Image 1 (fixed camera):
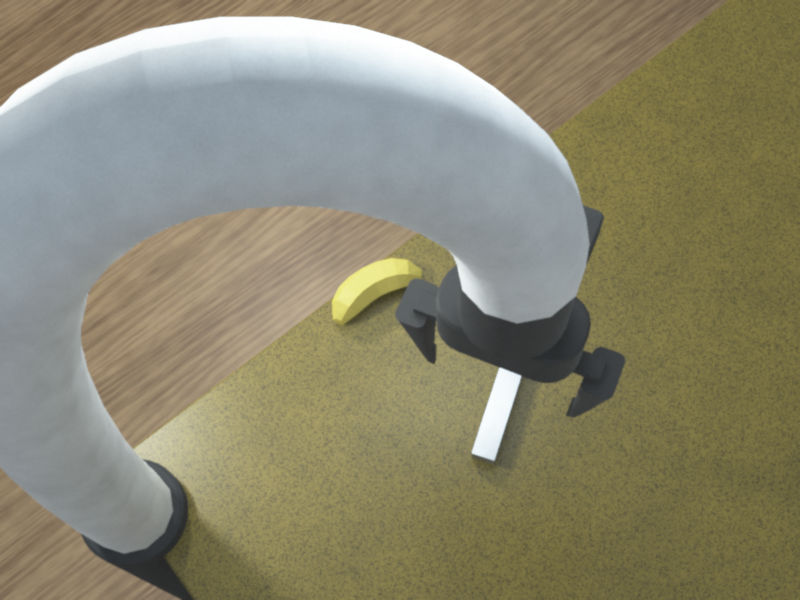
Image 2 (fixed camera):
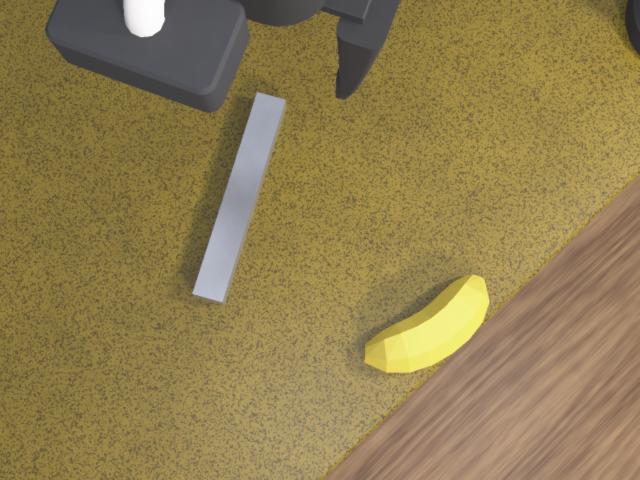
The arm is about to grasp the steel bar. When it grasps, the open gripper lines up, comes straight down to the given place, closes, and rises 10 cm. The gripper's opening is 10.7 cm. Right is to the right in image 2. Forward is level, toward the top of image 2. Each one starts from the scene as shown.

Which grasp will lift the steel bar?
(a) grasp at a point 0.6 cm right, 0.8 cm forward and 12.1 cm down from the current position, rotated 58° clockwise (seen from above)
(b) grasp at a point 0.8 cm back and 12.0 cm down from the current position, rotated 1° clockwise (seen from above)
(b)
